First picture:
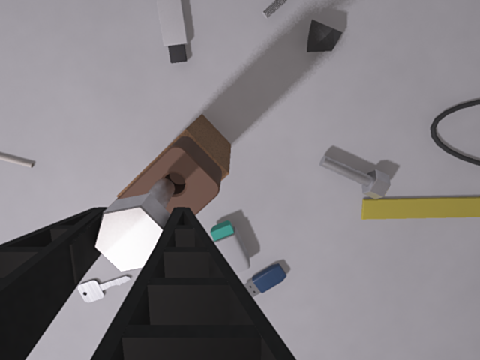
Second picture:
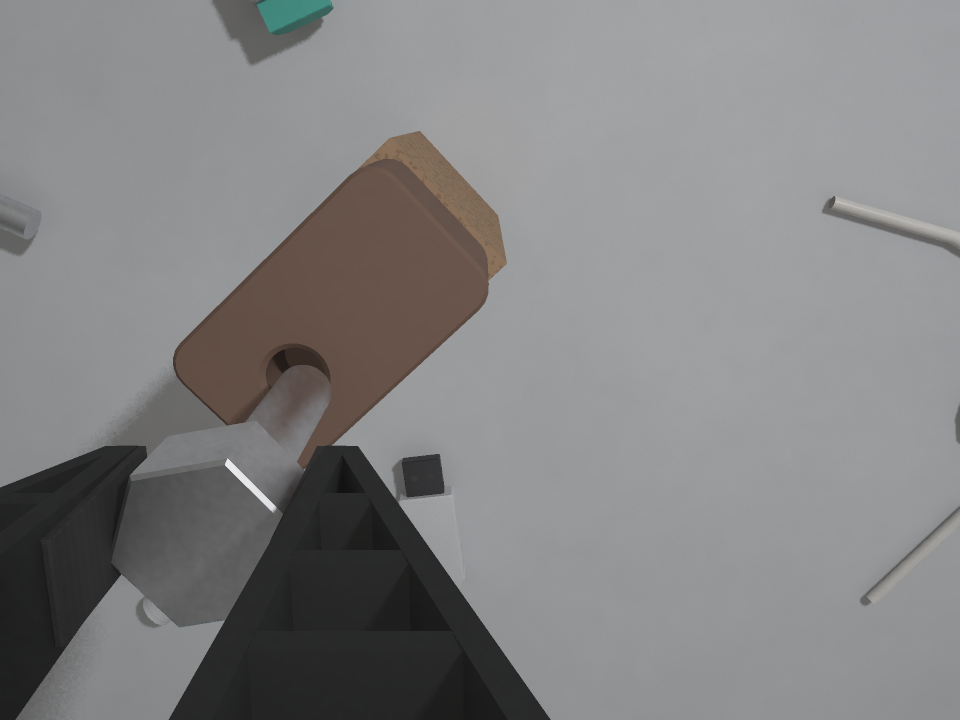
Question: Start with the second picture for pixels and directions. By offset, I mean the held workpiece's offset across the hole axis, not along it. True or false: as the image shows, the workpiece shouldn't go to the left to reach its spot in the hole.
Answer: False
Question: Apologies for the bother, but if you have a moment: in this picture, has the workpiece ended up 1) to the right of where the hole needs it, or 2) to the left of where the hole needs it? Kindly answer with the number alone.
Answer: 1
